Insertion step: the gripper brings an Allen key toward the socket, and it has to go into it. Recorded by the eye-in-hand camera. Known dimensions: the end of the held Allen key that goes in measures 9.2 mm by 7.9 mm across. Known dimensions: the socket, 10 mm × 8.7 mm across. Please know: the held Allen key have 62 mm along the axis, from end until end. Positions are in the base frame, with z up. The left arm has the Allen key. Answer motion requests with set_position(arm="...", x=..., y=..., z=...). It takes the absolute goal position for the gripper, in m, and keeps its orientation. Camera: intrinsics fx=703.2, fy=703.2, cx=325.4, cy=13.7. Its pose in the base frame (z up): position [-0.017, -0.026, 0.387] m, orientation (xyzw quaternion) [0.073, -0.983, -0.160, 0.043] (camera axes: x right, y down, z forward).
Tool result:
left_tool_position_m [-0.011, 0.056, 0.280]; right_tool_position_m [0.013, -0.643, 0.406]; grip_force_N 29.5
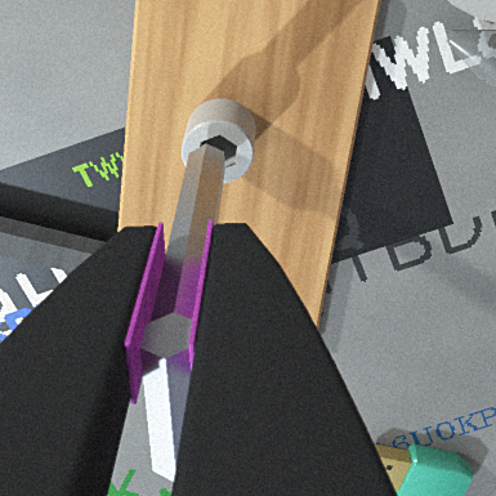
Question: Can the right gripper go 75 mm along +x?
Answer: set_position(arm="right", x=0.088, y=-0.643, z=0.406)

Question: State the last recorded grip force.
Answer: 29.5 N
